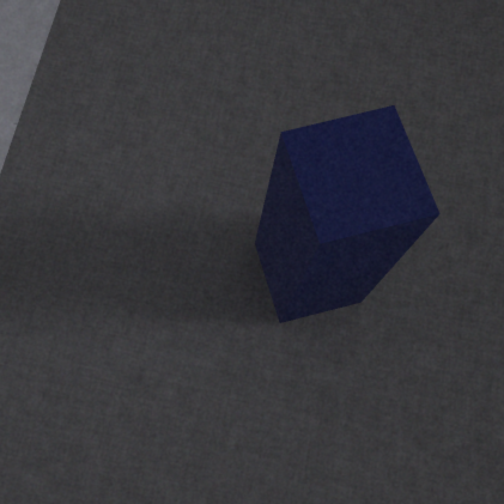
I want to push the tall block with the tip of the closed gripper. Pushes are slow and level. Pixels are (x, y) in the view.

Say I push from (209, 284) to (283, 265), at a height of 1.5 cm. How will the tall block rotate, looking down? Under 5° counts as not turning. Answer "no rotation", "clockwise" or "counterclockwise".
no rotation
